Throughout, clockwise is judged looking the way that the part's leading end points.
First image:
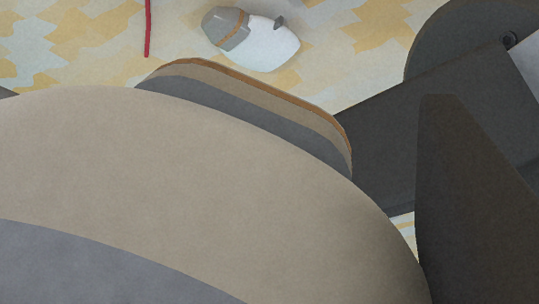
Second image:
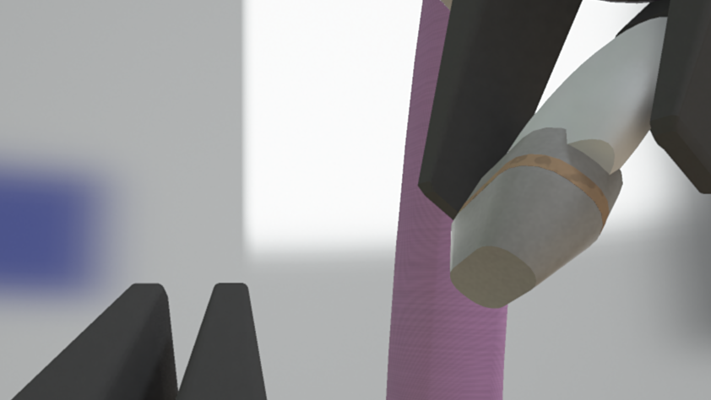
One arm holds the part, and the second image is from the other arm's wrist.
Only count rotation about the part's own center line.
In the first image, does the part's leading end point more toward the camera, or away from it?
Away
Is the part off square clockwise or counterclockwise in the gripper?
Clockwise
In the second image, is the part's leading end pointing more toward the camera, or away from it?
Toward
